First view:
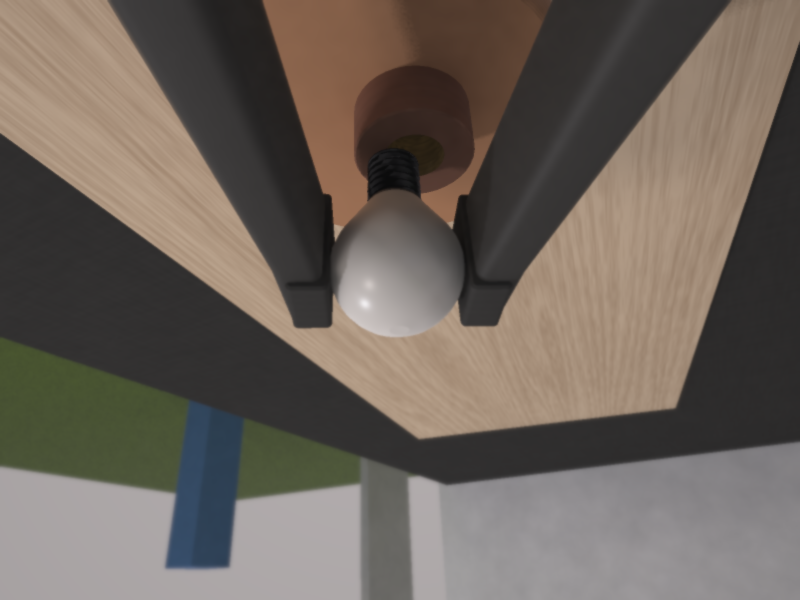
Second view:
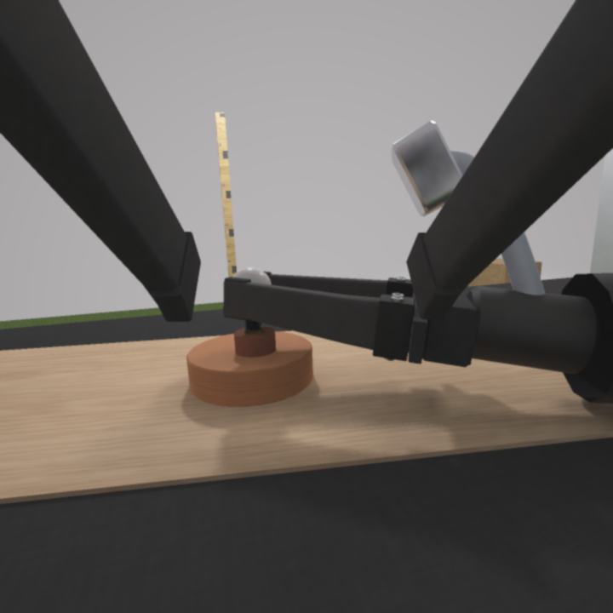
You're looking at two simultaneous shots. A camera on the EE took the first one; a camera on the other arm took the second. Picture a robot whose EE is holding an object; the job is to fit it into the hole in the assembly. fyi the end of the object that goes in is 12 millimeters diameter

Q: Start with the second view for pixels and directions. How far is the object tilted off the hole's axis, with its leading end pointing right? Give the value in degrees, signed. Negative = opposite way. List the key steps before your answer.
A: Leading end at [253, 329]
30 mm back along its center line: [250, 285]
If it were straight, that would be at [250, 285]
The difference has a component of 0.0 px right
At about 1.54 px/mm, that's 0.0 / 1.54 = 0.0 mm
Its rear end leans asin(0.0 / 30) = 0° that way
=> 0
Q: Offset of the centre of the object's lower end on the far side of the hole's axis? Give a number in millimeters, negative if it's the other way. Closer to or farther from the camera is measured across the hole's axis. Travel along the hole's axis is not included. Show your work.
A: The second view: leading end at [253, 329], hole at [254, 331]
The first view: leading end at [392, 165], hole at [414, 156]
Let g be the gap along the axis, d the offset away from the second view's camera, and s the offset to the right in the second view
s ≈ -0.4 mm
In the second view it looks 1.5 mm out along the axis: 0.96 g + 0.27 d = 1.5
In the first view it looks -5.0 mm across the axis (right is positive): -0.95 d - 0.31 s = -5.0
Solving: g = 0.0 mm, d = 5.4 mm
=> 5.4
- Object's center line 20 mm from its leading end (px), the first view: [395, 238]
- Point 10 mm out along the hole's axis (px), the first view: [416, 192]
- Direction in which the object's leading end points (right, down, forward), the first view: [-0.03, -0.89, 0.46]
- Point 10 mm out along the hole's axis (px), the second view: [253, 316]
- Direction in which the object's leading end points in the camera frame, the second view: [0.04, 0.98, 0.21]
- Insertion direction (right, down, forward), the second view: [0.04, 0.98, 0.21]
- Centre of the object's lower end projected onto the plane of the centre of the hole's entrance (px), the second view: [253, 329]
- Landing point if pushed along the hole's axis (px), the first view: [392, 164]
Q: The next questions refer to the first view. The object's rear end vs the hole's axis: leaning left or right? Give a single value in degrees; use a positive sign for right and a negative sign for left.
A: 0
